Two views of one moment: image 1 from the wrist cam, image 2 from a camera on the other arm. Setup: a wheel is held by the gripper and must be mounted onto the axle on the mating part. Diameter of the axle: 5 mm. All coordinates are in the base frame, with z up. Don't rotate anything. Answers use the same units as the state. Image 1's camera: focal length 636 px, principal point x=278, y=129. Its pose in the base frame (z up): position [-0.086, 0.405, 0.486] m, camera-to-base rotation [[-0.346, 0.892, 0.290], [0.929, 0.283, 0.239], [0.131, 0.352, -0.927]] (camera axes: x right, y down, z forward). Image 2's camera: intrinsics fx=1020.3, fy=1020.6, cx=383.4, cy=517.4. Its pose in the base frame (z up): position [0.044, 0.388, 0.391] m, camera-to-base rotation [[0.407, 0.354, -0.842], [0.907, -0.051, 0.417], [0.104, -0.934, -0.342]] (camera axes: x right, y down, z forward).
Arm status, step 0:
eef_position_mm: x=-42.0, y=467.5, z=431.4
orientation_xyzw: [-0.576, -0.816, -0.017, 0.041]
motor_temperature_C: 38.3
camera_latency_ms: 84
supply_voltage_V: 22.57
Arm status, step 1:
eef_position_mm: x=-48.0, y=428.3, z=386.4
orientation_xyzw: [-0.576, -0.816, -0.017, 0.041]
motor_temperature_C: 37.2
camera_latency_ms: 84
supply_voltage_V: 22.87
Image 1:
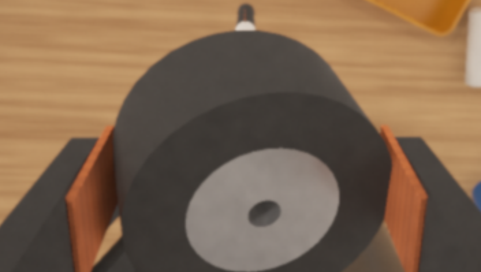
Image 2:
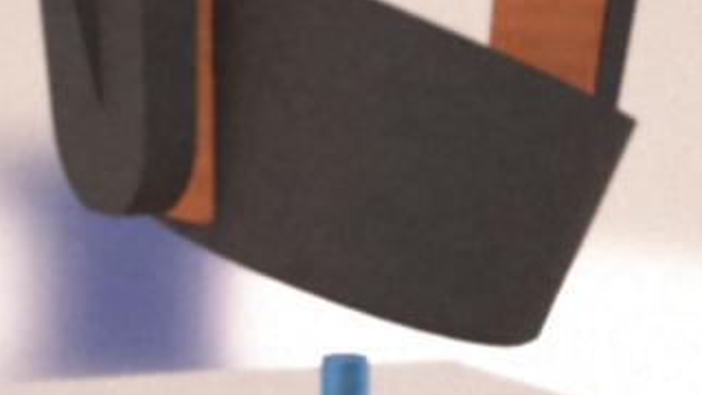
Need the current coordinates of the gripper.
x=-48.0, y=428.3, z=386.4
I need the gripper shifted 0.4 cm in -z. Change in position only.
x=0.0, y=0.0, z=-4.0
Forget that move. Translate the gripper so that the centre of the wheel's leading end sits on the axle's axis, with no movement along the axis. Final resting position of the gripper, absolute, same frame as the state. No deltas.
x=-48.5, y=429.7, z=386.5
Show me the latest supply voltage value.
22.87 V
